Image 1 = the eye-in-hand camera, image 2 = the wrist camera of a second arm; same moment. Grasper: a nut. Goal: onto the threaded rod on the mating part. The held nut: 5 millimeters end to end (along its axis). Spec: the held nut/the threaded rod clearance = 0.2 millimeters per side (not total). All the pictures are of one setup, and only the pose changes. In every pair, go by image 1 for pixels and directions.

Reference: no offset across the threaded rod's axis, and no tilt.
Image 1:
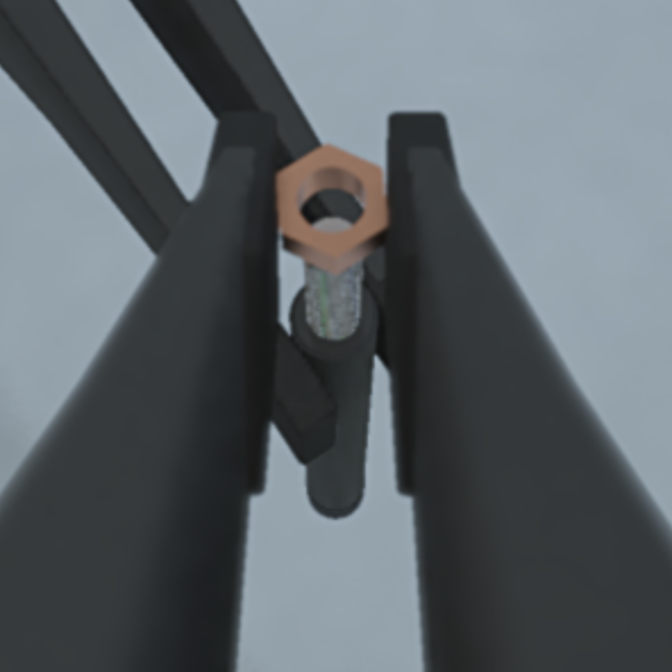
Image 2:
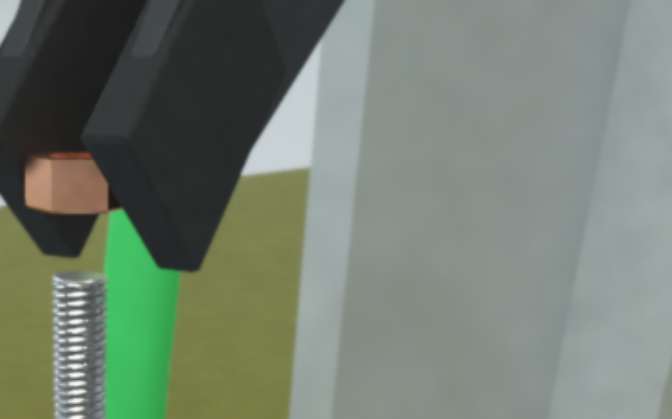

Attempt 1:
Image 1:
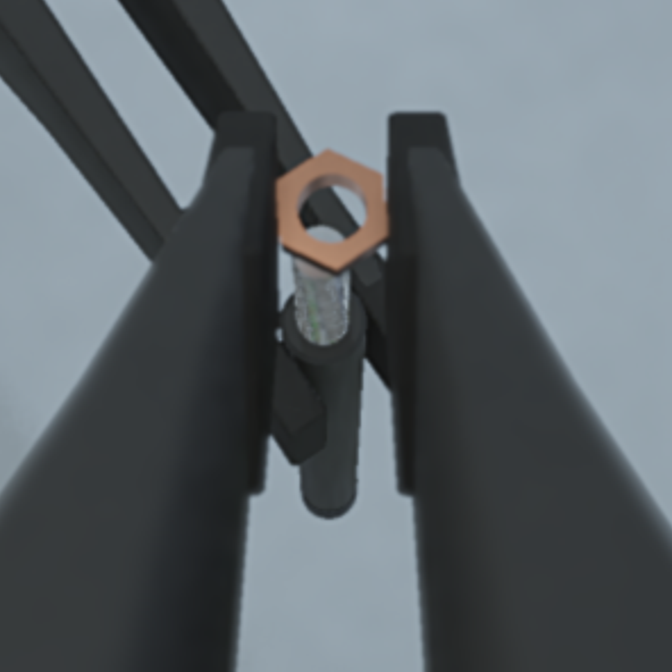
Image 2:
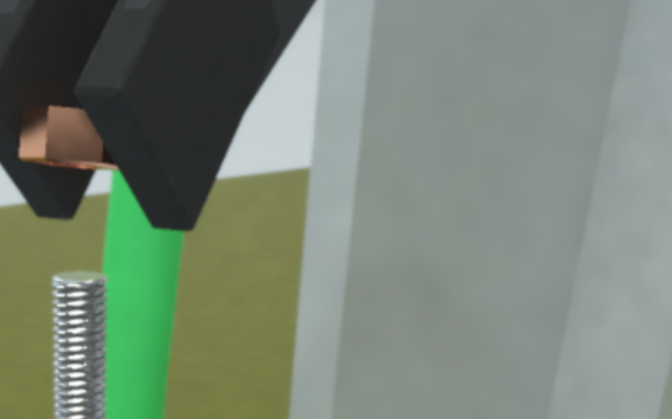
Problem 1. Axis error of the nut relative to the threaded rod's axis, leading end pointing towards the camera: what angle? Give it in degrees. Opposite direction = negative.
-9
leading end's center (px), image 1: (332, 219)

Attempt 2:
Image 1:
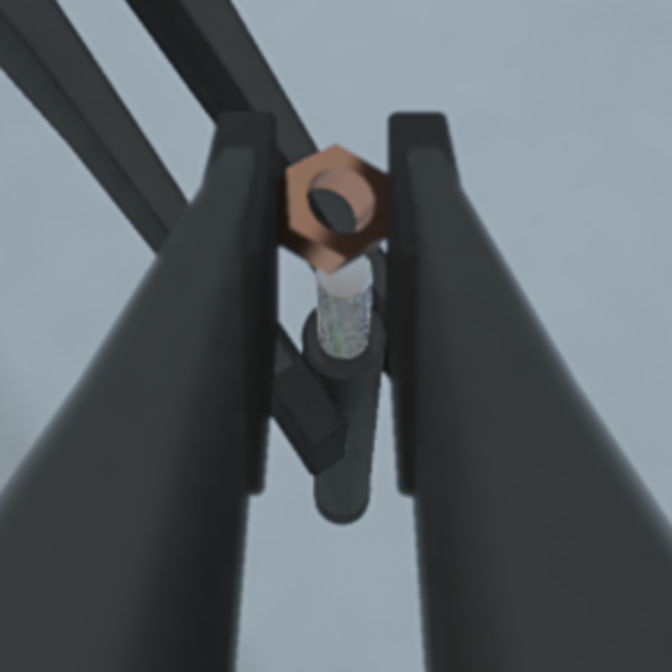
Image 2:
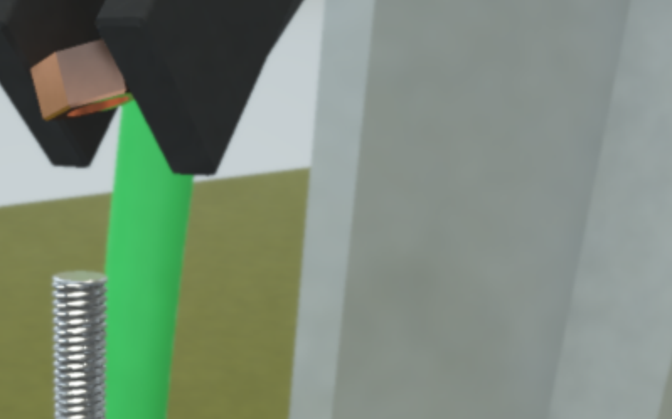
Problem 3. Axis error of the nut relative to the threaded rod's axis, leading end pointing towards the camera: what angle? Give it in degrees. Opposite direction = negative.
0
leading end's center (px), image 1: (324, 219)
